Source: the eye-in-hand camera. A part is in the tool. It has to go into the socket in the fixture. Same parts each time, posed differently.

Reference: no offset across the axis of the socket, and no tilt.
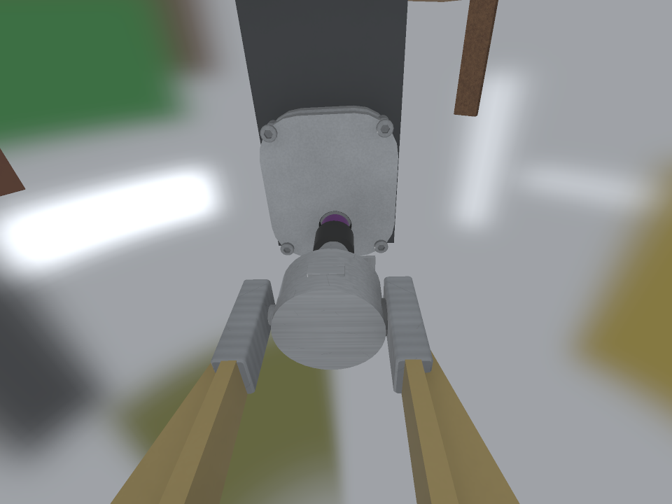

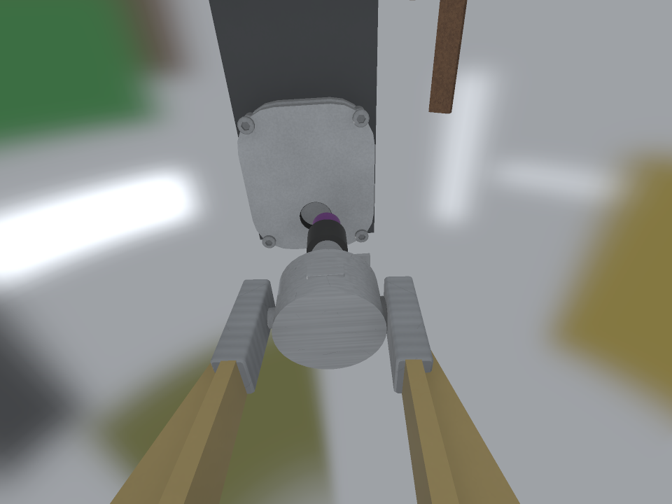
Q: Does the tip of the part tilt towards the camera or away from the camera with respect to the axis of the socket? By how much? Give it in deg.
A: 1° towards

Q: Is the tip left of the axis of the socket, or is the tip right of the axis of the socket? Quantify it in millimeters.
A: 4.6 mm right

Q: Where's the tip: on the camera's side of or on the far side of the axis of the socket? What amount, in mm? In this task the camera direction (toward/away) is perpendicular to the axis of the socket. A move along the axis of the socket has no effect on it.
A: 1.4 mm to the far side

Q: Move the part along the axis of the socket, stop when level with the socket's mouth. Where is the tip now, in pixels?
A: (326, 219)

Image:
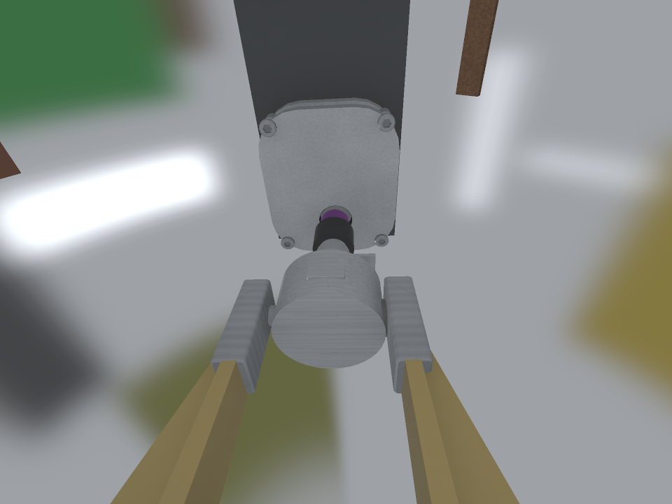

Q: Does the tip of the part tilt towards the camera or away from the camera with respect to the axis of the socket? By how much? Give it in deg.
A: 0°

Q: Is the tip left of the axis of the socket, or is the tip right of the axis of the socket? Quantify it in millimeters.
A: 0.3 mm left

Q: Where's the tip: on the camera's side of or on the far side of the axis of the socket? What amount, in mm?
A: 0.0 mm

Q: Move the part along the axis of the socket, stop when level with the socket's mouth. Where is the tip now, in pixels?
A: (335, 219)

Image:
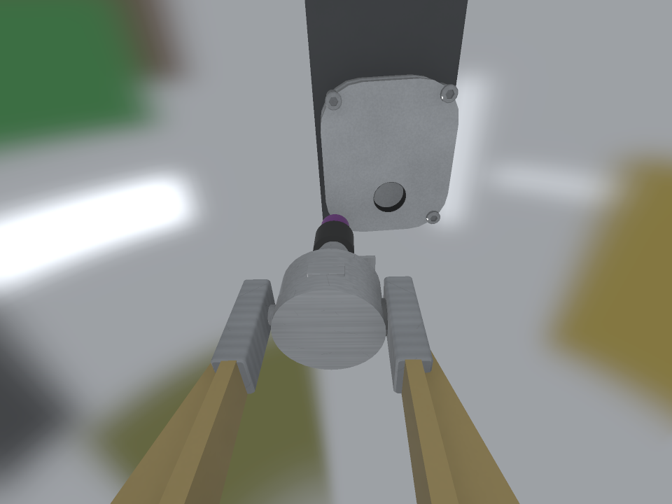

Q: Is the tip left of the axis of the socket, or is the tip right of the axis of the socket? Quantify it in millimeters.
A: 25.8 mm left

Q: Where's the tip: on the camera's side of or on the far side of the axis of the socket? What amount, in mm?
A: 3.4 mm to the far side

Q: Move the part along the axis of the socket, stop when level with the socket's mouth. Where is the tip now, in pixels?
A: (334, 219)

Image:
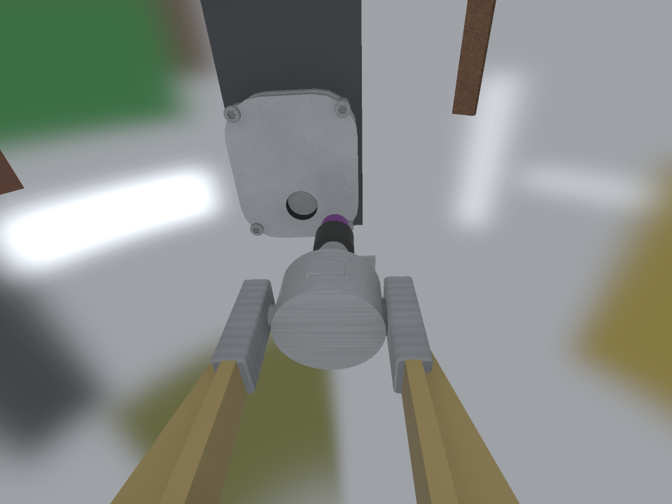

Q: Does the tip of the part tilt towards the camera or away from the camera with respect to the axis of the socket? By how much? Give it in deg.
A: 0°

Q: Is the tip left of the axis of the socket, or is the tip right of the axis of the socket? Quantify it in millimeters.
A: 16.0 mm right

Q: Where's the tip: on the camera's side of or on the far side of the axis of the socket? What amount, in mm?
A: 2.0 mm to the far side

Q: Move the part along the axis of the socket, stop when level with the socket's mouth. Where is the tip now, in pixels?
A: (335, 215)

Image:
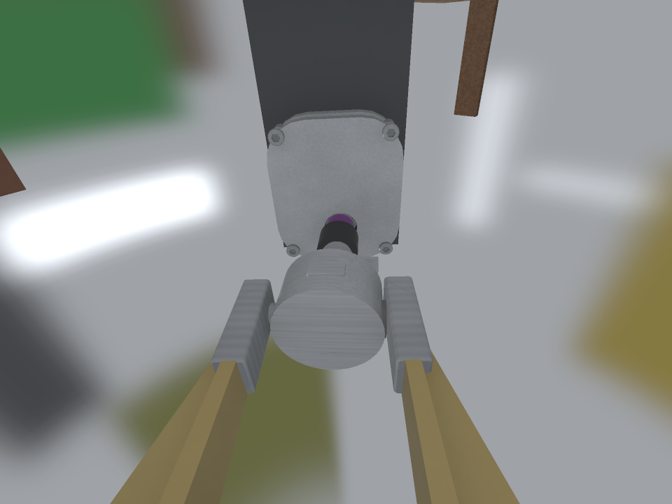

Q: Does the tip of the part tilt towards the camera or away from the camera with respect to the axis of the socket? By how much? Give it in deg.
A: 0°

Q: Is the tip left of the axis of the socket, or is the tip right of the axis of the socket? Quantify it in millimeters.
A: 0.1 mm left

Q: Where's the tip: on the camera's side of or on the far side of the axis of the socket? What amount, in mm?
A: 1.6 mm to the camera's side

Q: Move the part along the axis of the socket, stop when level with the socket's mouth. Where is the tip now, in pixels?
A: (340, 224)

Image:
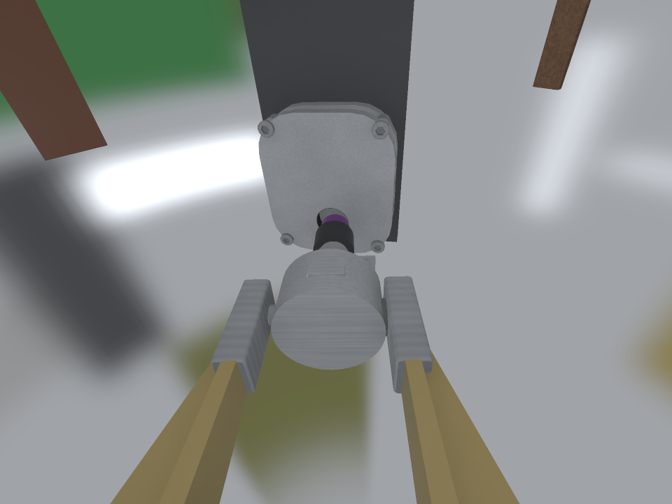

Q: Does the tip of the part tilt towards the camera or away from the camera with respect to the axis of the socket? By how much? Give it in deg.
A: 8° away

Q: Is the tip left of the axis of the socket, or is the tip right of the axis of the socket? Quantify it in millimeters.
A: 1.8 mm right

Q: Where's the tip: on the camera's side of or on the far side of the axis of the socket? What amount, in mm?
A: 0.4 mm to the far side

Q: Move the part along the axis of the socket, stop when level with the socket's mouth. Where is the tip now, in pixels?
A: (335, 224)

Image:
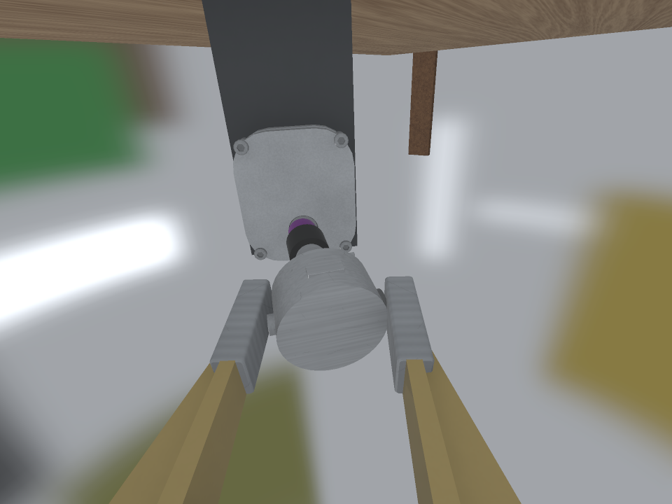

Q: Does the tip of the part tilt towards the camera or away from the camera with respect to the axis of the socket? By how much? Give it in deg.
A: 4° towards

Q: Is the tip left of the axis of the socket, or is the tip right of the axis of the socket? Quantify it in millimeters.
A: 0.7 mm left

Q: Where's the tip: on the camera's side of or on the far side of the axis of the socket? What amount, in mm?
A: 6.1 mm to the camera's side

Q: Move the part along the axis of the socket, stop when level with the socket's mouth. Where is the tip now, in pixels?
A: (302, 217)
